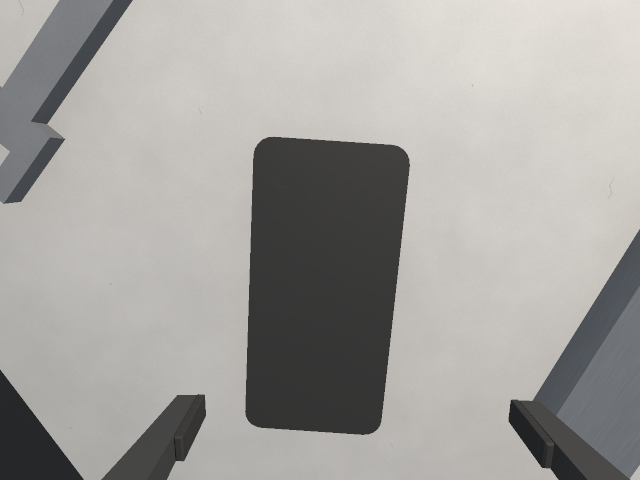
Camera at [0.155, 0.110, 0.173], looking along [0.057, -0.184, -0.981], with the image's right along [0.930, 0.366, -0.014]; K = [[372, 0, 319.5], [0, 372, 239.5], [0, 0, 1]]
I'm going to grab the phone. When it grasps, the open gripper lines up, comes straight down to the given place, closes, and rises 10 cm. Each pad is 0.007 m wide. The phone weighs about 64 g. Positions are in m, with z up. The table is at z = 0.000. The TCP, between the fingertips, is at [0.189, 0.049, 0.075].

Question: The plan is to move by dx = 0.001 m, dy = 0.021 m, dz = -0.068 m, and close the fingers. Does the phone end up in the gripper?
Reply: No.

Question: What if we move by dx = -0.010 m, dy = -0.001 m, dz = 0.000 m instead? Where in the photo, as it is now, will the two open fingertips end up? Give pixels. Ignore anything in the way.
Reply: [174, 395] and [478, 400]
